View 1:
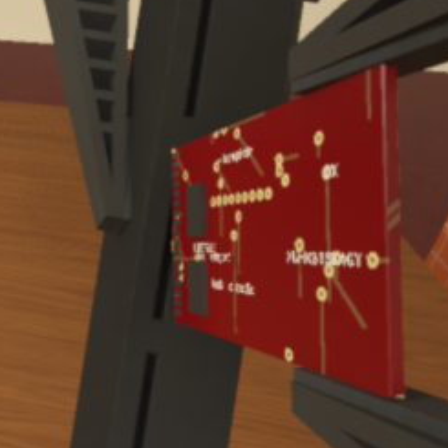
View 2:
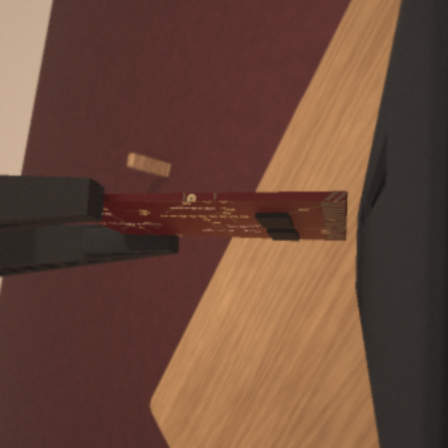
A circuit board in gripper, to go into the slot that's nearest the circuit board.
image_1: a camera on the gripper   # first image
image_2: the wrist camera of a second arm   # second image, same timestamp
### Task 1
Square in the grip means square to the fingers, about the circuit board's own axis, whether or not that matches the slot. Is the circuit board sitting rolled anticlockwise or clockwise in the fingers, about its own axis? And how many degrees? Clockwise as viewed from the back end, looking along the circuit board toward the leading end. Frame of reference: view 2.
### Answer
0°
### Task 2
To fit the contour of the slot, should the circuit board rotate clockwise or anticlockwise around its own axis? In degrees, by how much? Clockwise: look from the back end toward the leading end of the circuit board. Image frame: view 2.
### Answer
Clockwise, 9°
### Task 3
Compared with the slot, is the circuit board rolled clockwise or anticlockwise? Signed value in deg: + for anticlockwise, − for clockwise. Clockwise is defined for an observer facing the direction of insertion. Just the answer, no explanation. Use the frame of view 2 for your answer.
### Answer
+9
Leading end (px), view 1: (176, 235)
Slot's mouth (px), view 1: (172, 235)
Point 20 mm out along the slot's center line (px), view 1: (216, 235)
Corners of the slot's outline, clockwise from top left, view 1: (180, 151), (189, 152), (164, 319), (154, 317)
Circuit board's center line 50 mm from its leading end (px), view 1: (334, 230)
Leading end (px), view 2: (346, 220)
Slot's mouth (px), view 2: (361, 221)
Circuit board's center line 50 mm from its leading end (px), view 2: (123, 217)
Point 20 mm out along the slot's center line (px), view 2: (257, 221)
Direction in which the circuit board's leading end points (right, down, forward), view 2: [0.91, 0.04, -0.41]
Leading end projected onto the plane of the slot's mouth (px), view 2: (361, 220)
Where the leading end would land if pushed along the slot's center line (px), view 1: (171, 235)
